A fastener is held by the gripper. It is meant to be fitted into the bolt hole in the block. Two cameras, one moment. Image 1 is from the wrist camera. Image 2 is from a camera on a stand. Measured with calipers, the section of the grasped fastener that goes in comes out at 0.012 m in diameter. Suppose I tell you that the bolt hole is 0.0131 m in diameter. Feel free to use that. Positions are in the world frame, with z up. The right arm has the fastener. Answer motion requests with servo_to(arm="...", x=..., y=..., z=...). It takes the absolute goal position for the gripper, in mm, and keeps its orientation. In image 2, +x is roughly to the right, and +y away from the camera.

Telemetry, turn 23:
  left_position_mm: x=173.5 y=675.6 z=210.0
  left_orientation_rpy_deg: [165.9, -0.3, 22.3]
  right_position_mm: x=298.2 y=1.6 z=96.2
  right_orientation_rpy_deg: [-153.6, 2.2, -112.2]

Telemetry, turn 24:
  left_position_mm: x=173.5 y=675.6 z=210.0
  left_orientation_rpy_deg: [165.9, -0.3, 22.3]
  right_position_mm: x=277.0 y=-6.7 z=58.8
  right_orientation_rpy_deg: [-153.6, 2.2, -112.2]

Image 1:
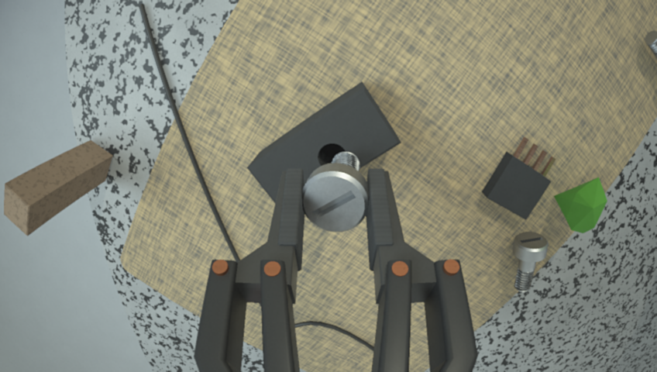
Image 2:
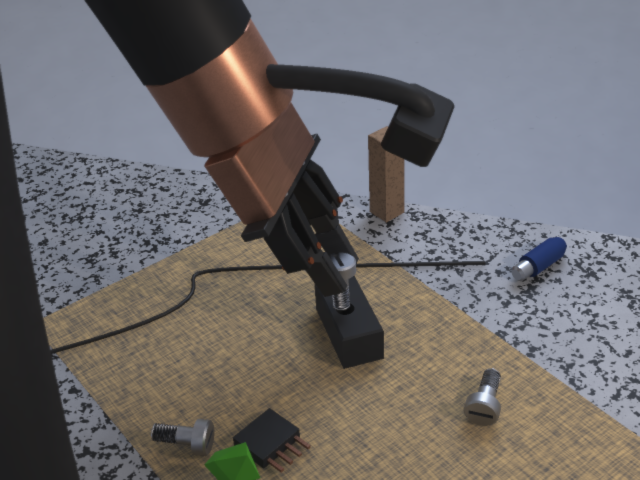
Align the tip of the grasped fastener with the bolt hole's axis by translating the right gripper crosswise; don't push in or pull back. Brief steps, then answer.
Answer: Now at x=277.0 y=-6.7 z=58.8
Move by x=2.8 y=5.6 z=0.0
x: 277.0 + 2.8 = 279.8
y: -6.7 + 5.6 = -1.1
z: 58.8 + 0.0 = 58.8
Answer: servo_to(arm="right", x=279.8, y=-1.1, z=58.8)
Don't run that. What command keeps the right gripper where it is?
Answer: servo_to(arm="right", x=277.0, y=-6.7, z=58.8)
